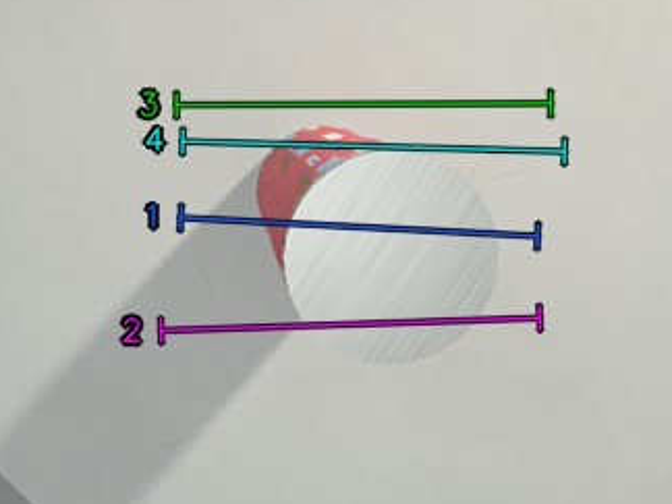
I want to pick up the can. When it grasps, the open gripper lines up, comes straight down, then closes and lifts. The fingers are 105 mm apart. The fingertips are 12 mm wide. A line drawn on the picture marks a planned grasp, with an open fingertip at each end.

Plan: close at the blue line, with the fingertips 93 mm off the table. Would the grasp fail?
No.
